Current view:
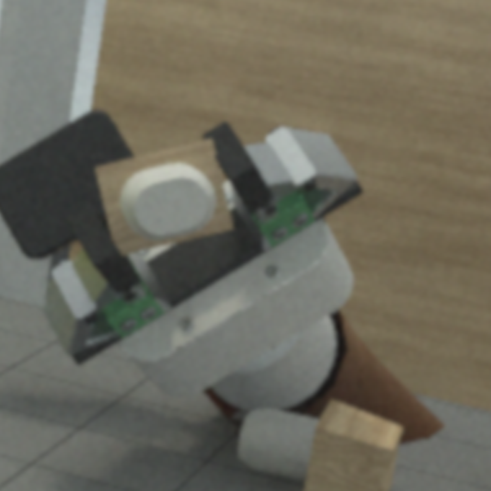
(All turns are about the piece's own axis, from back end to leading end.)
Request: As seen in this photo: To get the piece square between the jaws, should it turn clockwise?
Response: no
